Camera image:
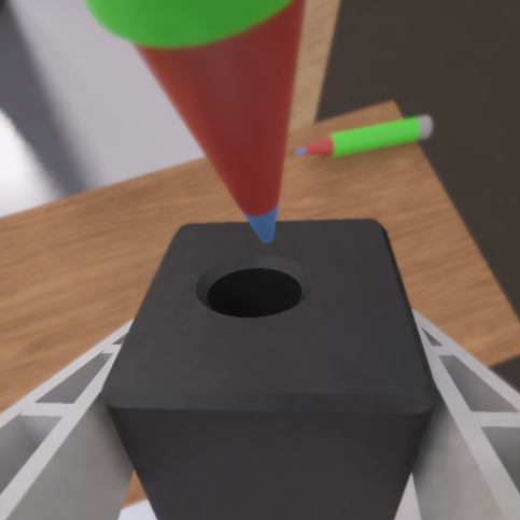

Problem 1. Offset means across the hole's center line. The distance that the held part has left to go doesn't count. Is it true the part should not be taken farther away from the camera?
No

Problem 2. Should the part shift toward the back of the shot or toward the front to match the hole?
Toward the back

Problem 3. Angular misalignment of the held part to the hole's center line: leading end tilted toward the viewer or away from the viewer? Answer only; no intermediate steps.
Away

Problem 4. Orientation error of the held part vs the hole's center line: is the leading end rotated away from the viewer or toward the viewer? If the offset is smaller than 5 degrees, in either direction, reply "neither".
Away
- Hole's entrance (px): [253, 283]
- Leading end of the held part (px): [267, 237]
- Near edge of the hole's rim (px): [254, 311]
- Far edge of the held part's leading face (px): [266, 232]
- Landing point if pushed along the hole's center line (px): [270, 331]
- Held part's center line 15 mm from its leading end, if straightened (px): [261, 97]
